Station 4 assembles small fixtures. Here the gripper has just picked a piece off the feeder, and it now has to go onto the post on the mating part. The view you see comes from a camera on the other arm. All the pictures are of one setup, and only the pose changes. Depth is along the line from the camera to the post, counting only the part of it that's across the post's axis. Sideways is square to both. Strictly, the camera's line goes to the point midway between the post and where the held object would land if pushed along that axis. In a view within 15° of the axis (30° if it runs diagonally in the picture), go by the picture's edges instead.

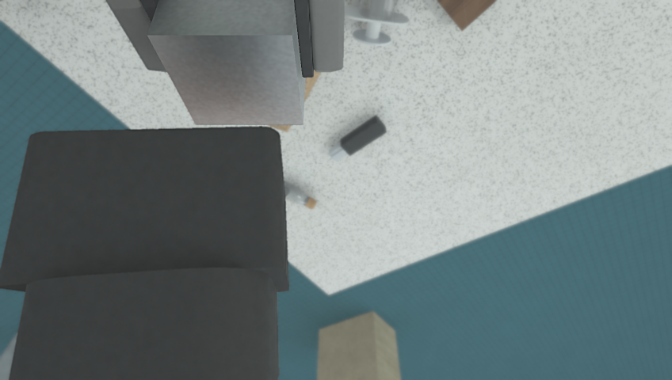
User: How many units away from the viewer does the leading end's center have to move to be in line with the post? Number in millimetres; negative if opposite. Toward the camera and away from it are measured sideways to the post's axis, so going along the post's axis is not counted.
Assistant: -4.3

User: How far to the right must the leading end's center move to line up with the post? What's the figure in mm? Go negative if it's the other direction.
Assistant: 4.3

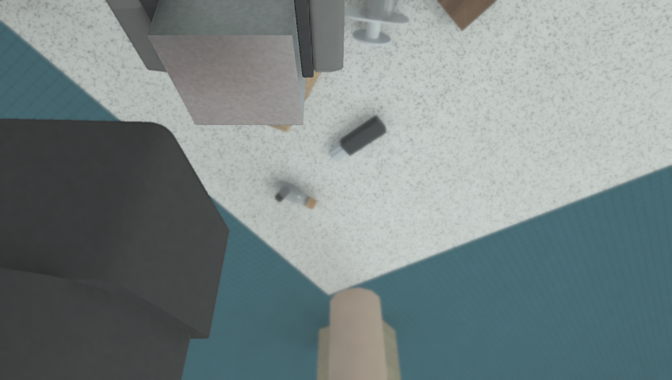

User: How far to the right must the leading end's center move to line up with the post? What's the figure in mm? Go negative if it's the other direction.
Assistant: 13.2

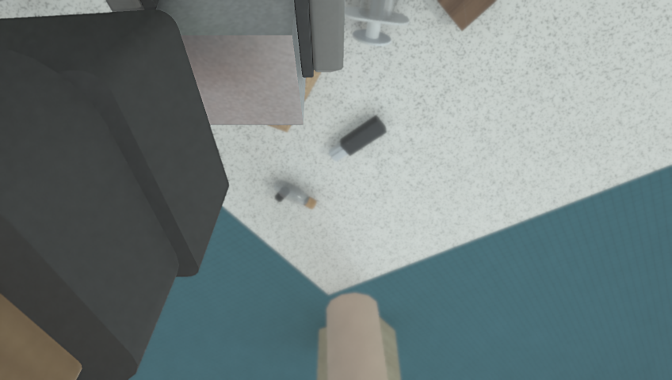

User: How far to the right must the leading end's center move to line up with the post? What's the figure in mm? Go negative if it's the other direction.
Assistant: 14.6

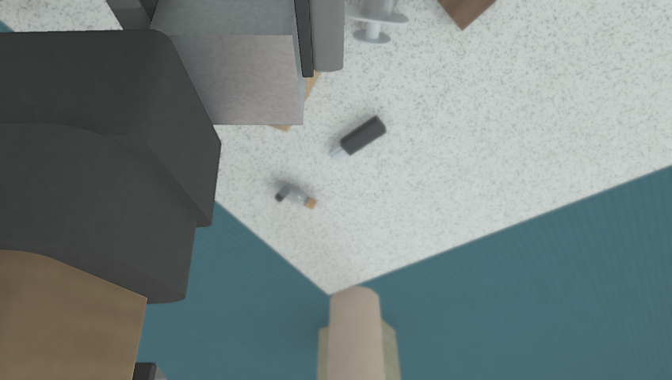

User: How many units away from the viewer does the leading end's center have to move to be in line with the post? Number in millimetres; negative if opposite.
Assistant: -9.9

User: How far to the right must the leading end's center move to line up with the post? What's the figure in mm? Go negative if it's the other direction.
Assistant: 15.7

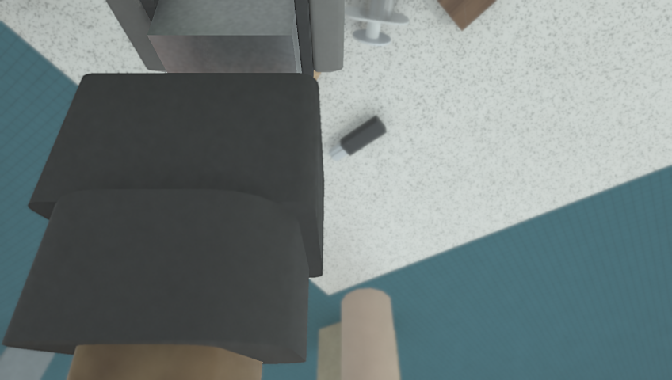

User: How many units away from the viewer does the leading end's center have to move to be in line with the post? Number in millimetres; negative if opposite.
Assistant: 0.0

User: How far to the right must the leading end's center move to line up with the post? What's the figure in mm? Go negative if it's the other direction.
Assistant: 0.0

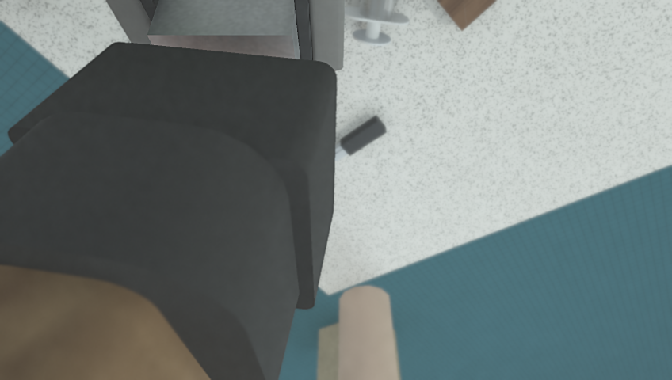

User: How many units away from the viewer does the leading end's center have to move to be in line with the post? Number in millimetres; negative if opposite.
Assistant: 2.0

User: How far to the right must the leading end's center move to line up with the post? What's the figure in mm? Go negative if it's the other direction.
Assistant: -1.5

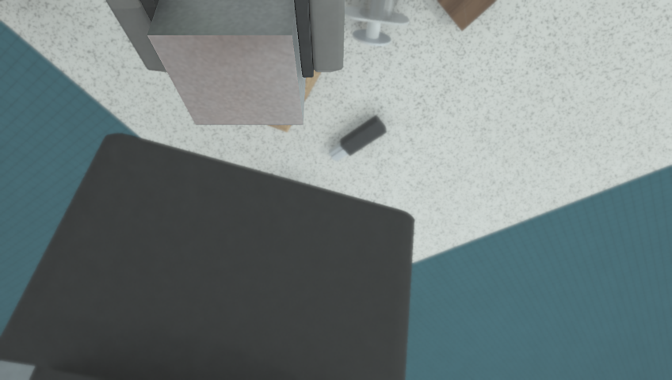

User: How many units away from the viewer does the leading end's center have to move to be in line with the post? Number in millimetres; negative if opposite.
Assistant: 6.1

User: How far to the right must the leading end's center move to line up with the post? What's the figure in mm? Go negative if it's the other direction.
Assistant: -4.9

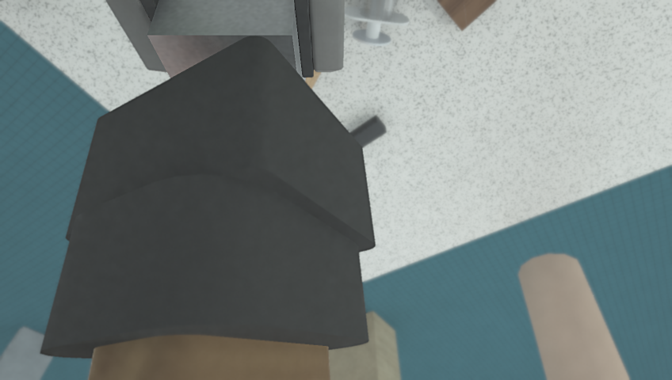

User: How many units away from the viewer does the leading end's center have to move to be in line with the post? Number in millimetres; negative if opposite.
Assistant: 0.7

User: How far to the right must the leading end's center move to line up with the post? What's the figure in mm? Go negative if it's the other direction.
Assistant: -2.0
